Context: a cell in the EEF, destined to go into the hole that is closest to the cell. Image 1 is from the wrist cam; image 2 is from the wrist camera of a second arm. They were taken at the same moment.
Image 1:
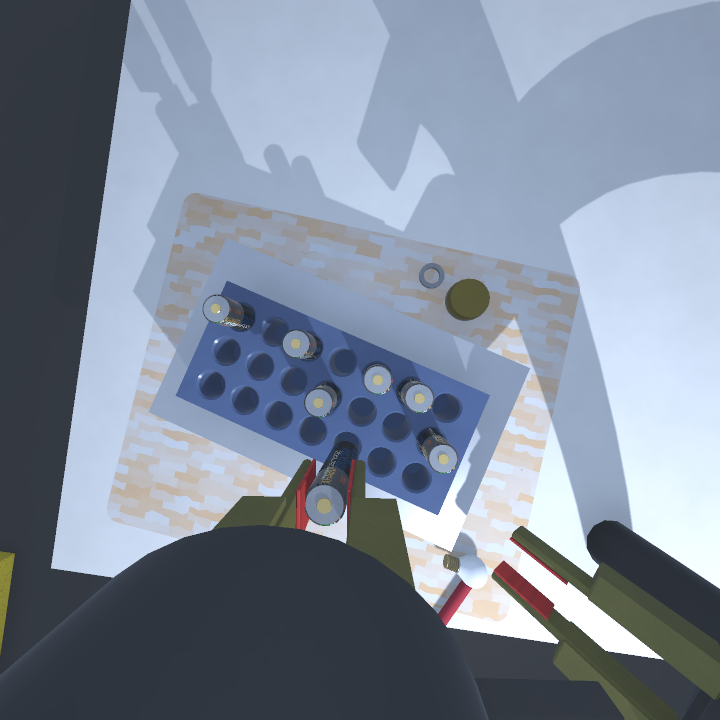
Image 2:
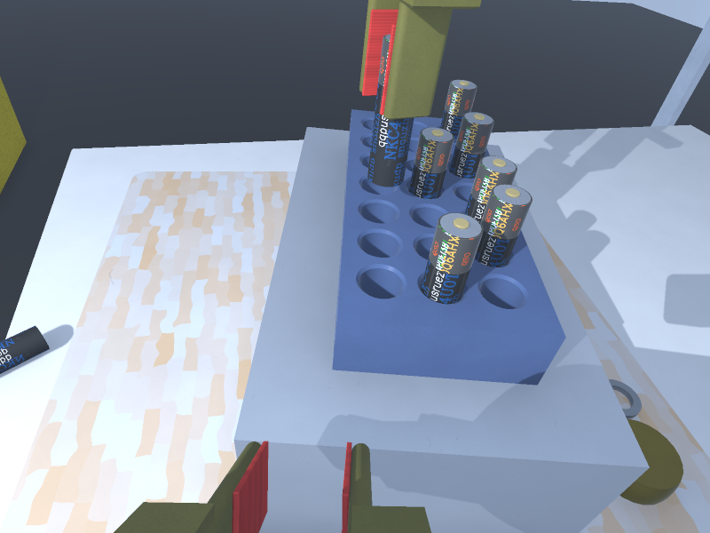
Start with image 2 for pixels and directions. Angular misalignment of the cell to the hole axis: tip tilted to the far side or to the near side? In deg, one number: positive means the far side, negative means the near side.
-2.2
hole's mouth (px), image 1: (346, 445)
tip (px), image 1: (344, 454)
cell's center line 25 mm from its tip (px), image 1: (339, 469)
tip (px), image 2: (385, 178)
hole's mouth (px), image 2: (379, 210)
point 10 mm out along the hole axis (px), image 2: (381, 194)
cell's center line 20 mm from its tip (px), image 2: (390, 141)
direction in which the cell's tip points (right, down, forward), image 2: [-0.08, 0.78, 0.62]
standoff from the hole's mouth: 20.1 mm
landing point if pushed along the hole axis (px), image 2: (380, 211)
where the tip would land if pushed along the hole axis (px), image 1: (347, 445)
